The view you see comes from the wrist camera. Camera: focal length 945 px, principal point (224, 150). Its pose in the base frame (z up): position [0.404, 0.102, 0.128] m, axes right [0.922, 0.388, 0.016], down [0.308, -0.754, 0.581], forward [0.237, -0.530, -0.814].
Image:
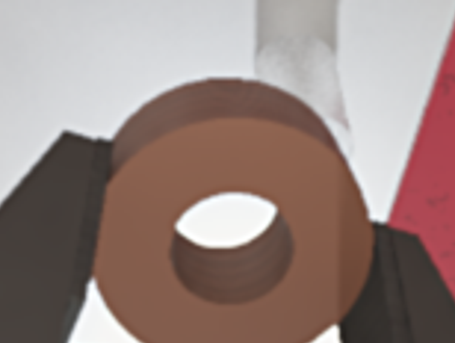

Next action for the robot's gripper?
Swing the held collar's back end 5° to the left and 12° further from the camera, pivoting on its leading end. Move the held collar 10.4 mm to the right and 5.0 mm further from the camera. Then push it straight on.

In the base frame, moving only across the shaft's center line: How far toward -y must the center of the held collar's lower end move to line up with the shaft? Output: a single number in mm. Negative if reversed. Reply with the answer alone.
-0.6

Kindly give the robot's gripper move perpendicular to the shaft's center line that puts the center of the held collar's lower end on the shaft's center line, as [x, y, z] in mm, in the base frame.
[11.5, 0.6, 0.0]

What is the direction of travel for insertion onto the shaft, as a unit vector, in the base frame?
[0.00, 0.00, -1.00]

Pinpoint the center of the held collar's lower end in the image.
(222, 196)

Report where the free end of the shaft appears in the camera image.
(307, 154)

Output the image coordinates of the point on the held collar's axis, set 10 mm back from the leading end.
(230, 239)

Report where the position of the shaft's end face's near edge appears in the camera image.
(305, 115)

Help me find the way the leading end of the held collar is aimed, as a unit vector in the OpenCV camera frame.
[-0.08, -0.39, 0.92]

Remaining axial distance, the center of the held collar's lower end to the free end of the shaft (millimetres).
13.4 mm

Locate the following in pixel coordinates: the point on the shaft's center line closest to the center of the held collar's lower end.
(318, 223)

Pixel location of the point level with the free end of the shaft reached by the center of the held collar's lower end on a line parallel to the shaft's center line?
(221, 129)

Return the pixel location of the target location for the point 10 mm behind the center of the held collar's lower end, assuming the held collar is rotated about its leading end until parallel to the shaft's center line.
(223, 257)
